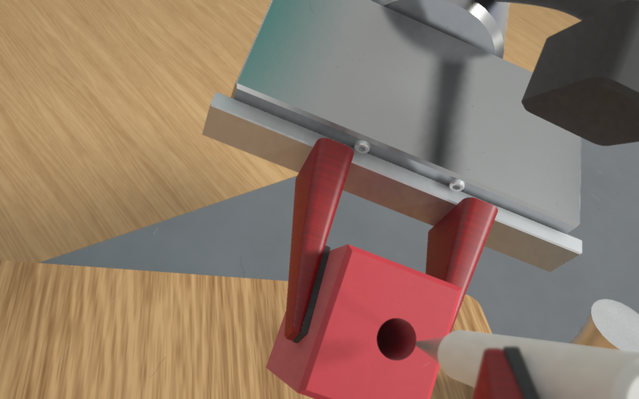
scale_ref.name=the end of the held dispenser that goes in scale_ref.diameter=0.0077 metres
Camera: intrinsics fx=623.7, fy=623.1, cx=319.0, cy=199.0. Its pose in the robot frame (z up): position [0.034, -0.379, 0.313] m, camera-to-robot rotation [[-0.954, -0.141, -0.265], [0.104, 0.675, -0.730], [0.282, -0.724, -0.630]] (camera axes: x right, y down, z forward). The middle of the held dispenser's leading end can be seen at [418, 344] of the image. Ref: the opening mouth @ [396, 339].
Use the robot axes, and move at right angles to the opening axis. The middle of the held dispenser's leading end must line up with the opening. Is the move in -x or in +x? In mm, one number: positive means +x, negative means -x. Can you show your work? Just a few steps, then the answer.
Move down in the image ≈ -0.3 mm, along [0.07, 0.78, -0.62]
Move away from the camera ≈ -2.7 mm, along [-0.99, 0.11, 0.02]
x: -0.3 × 0.07 + -2.7 × -0.99 = 2.7 mm
Final answer: 2.7

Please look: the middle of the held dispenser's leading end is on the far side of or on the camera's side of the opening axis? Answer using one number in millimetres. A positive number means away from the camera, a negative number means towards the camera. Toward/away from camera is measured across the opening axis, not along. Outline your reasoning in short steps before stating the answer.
Leading end at [418, 344], opening at [396, 339]
Gap along the axis ≈ 9.1 mm
Pushed straight in, it lands at [406, 341]
Its miss has a component of 9.7 px away from the camera
Scale that way ≈ 3.65 px/mm
Offset = 9.7 / 3.65 = 2.7 mm
Final answer: 2.7

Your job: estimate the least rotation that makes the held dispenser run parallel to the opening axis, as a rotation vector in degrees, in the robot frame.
[0, -6, 5]

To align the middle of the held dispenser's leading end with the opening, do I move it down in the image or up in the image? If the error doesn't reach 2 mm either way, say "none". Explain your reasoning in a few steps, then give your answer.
Leading end at [418, 344], opening at [396, 339]
Gap along the axis ≈ 9.1 mm
Pushed straight in, it lands at [406, 341]
Its miss has a component of 1.0 px down in the image
Scale that way ≈ 3.9 px/mm
Offset = 1.0 / 3.9 = 0.3 mm
Final answer: none

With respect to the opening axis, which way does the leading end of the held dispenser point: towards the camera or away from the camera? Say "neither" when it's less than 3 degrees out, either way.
away

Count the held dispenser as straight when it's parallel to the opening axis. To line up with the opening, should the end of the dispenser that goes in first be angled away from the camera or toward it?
toward

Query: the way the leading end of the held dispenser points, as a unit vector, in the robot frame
[-0.22, -0.61, -0.76]
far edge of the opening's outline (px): [416, 342]
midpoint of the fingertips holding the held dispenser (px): [546, 374]
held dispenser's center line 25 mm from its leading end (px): [446, 351]
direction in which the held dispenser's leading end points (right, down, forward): [-0.07, 0.17, 0.98]
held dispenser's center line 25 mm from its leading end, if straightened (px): [461, 351]
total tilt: 8 degrees
